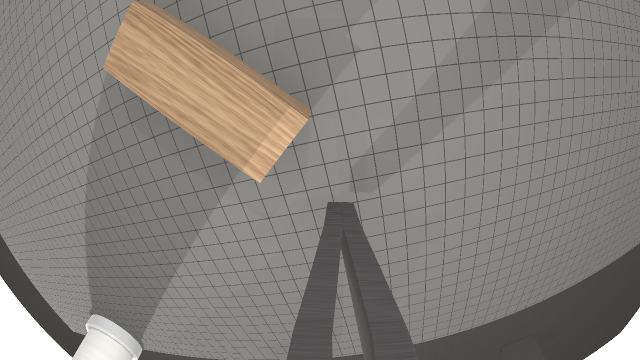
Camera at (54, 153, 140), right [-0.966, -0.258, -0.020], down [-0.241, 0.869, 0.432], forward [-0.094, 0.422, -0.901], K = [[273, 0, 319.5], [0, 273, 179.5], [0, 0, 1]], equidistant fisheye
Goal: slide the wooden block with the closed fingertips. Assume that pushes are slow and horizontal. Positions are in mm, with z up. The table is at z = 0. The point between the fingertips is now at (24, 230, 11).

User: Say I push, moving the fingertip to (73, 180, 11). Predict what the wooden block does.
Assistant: It slides, and turns counterclockwise by about 10° (seen from above).
